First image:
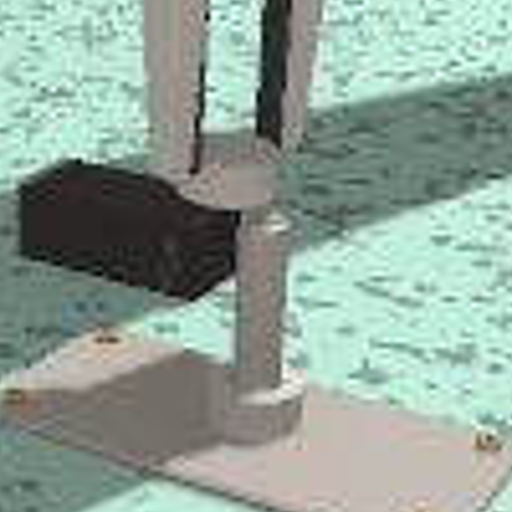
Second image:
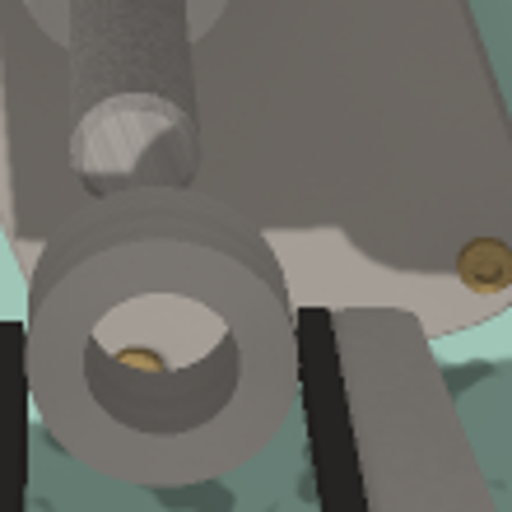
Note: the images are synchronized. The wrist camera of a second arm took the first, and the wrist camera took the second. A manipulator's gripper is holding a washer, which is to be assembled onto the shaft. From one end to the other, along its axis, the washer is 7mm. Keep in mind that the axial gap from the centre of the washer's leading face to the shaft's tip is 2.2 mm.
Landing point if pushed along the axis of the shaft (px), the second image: [156, 283]
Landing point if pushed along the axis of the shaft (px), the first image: [223, 203]
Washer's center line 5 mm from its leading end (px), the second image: [160, 347]
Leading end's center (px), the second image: [157, 303]
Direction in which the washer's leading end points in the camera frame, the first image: [-0.12, 0.91, 0.39]

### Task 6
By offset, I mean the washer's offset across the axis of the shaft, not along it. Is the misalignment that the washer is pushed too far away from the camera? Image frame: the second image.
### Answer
Yes

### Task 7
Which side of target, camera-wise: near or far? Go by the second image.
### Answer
Far.

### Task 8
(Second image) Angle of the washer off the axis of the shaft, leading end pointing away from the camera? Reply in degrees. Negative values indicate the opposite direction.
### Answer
+4
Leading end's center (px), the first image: [224, 189]
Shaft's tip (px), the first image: [265, 218]
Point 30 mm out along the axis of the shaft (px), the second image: [155, 473]
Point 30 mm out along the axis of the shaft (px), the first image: [277, 25]
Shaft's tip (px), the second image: [136, 158]

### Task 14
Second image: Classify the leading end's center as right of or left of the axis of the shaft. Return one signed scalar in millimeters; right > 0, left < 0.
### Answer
+0.7
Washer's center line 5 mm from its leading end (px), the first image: [227, 159]

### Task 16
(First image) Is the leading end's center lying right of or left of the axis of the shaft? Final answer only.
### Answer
Left

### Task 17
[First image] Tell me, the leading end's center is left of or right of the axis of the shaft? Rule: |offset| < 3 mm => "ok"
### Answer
Left
